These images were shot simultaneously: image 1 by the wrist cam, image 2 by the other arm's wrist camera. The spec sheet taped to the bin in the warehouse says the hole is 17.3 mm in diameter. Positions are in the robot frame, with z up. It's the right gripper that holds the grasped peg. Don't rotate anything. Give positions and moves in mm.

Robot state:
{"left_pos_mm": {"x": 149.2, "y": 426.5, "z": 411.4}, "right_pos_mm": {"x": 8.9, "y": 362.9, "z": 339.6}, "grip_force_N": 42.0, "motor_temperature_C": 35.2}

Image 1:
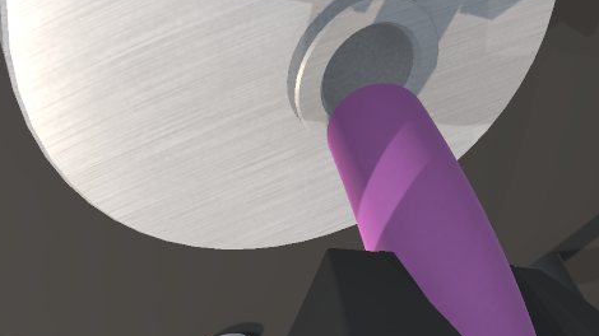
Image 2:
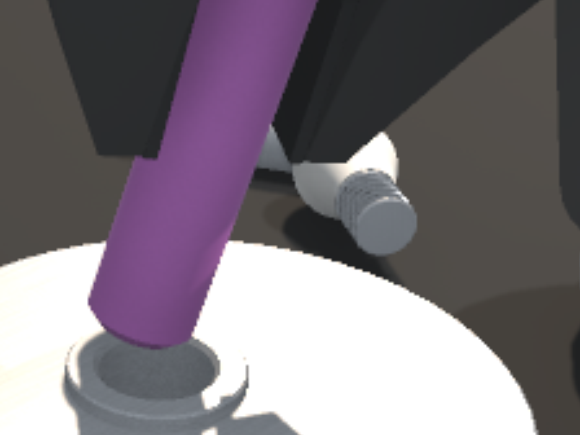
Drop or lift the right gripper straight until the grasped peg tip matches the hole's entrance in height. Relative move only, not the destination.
{"x": 0.0, "y": 0.0, "z": -2.9}
